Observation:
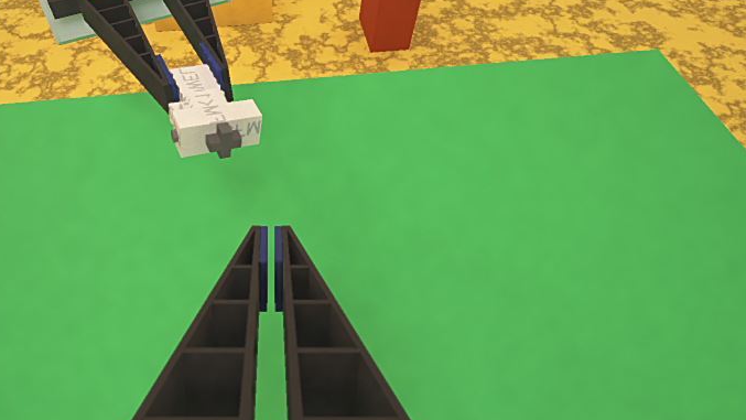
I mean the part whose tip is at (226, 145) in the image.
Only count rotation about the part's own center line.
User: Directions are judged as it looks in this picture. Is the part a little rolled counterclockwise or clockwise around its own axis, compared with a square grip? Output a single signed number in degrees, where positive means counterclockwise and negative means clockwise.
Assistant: -10
